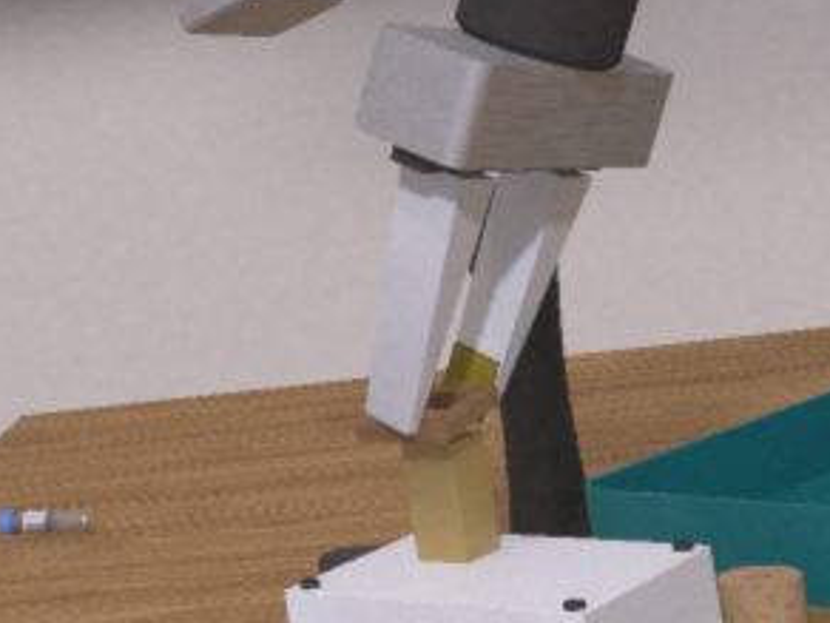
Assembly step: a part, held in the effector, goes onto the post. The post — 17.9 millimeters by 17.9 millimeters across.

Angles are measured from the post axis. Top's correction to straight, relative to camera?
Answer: 8° away from the camera.
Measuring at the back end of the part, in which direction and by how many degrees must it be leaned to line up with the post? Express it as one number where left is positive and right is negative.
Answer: -6°
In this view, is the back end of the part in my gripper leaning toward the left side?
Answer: Yes
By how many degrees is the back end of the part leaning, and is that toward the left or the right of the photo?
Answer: 6°, toward the left.
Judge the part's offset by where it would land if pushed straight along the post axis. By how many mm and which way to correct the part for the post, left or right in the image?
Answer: 2.9 mm right
